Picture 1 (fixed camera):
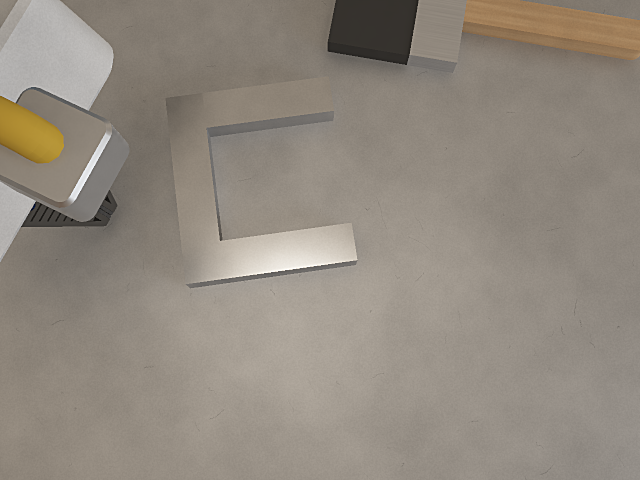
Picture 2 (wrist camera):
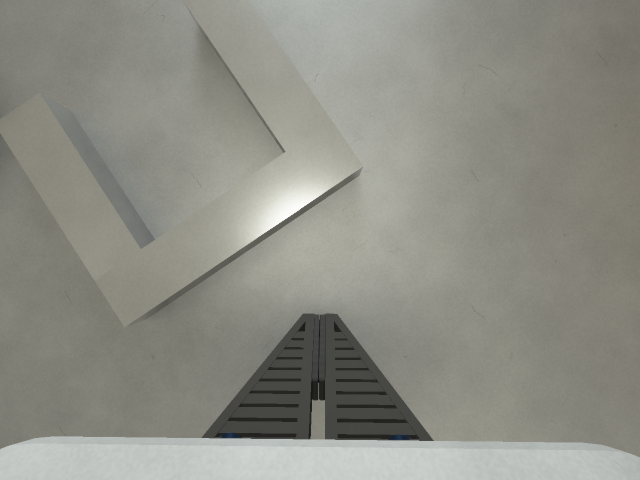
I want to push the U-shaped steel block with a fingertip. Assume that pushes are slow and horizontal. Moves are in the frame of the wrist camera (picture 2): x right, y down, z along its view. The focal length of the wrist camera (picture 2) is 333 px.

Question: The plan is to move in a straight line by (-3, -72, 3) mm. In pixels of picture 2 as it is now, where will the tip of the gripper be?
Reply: (311, 131)

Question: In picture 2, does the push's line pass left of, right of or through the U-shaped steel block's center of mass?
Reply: Right of it

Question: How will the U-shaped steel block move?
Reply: It slides, and turns counterclockwise by about 20° (seen from above).
